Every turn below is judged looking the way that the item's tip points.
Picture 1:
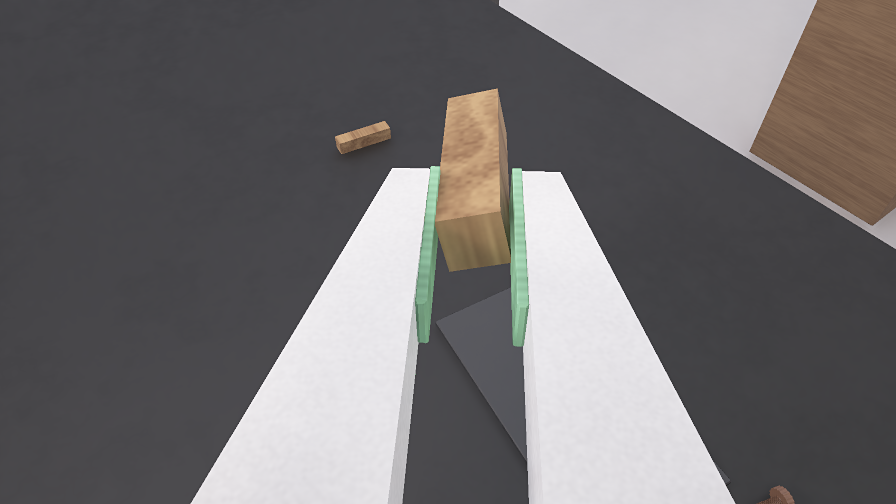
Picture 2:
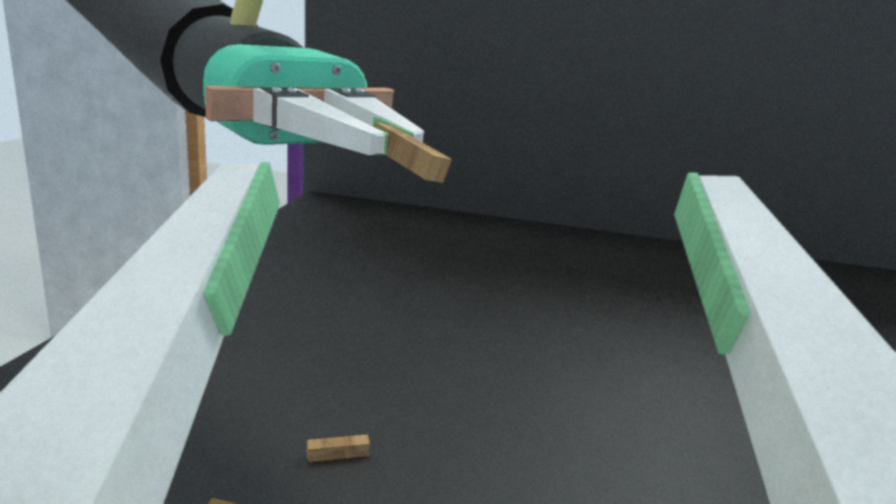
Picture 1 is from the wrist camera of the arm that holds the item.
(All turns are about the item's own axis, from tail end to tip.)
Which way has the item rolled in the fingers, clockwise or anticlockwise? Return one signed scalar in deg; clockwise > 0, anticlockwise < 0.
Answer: -13
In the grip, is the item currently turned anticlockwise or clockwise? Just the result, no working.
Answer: anticlockwise
